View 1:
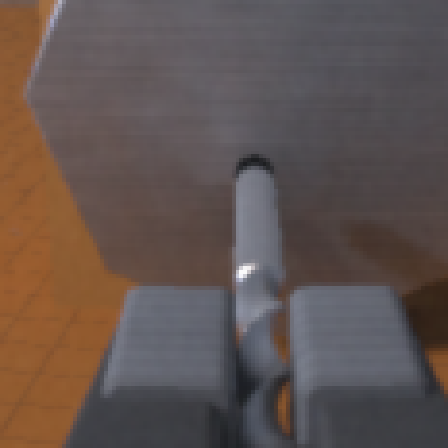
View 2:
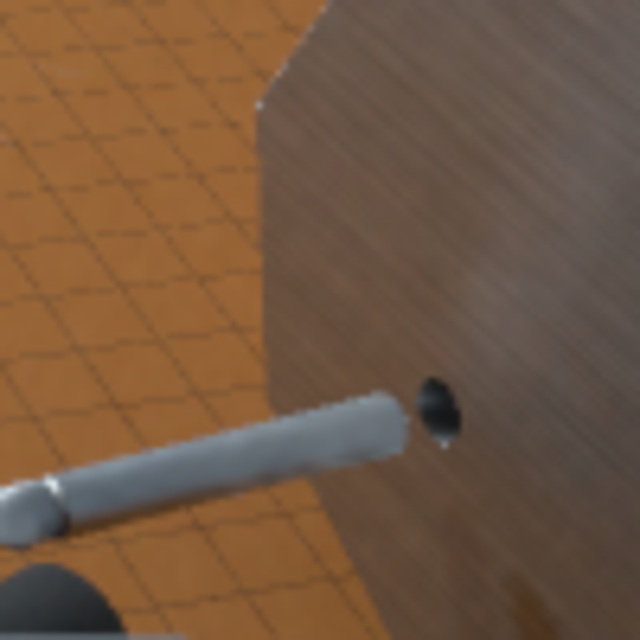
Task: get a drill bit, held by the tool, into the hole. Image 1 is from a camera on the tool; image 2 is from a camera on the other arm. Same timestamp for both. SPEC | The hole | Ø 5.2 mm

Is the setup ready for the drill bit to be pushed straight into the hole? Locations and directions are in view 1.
Yes. It's lined up and straight, so slide it straight in.
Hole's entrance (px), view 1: (254, 174)
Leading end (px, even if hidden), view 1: (255, 185)
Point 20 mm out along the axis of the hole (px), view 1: (256, 229)
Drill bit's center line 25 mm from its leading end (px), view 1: (258, 263)
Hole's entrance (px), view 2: (438, 410)
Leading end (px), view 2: (391, 422)
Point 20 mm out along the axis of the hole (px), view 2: (228, 463)
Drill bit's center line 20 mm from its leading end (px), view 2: (177, 477)
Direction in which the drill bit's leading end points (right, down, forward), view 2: [0.89, -0.14, 0.44]
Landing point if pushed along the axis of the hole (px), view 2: (438, 410)
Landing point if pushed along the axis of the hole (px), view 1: (254, 174)
